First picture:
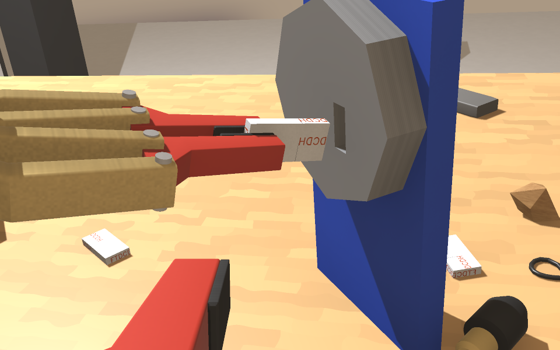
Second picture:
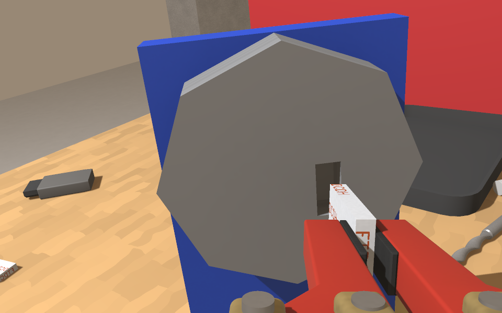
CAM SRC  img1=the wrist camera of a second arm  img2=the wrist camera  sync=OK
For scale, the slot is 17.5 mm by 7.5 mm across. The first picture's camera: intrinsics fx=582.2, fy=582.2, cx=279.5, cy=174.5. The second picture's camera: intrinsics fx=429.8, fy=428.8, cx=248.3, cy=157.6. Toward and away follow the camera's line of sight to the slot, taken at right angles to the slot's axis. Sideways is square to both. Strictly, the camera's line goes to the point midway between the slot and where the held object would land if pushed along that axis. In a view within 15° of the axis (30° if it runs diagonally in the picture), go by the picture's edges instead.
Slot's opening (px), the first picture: [339, 128]
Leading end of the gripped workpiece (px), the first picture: [323, 139]
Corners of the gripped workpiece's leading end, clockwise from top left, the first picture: [324, 118], [330, 123], [321, 160], [316, 155]
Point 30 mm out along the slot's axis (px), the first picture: [264, 148]
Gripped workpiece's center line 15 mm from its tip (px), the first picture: [285, 140]
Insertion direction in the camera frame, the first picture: [0.89, -0.26, 0.38]
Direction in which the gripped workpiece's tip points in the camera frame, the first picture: [0.90, -0.04, 0.43]
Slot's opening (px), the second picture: [328, 189]
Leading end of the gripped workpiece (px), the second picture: [336, 208]
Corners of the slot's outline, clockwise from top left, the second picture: [315, 164], [340, 161], [341, 213], [317, 216]
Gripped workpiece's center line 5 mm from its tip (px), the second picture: [340, 214]
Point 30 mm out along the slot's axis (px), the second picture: [359, 248]
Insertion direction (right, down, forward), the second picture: [-0.07, -0.40, 0.92]
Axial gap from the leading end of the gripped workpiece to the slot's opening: 7.3 mm
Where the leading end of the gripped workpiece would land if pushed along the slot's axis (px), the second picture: [330, 196]
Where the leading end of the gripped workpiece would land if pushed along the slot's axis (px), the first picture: [340, 134]

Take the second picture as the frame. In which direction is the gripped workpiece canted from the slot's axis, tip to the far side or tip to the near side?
Far side

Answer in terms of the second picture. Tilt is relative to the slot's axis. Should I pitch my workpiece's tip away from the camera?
No.

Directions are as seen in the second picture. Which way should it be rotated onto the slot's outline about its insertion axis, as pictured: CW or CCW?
CCW

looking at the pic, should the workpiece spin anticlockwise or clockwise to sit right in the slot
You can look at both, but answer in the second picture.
anticlockwise

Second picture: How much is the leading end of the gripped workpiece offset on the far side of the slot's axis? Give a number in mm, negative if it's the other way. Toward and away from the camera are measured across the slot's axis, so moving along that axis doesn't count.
2.4

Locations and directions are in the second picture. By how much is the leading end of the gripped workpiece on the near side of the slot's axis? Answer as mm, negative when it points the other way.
-2.4

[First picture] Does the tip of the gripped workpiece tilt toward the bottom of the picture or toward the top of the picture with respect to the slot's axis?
Down

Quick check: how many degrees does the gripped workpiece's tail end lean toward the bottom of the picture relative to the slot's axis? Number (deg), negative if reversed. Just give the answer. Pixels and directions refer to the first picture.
-12
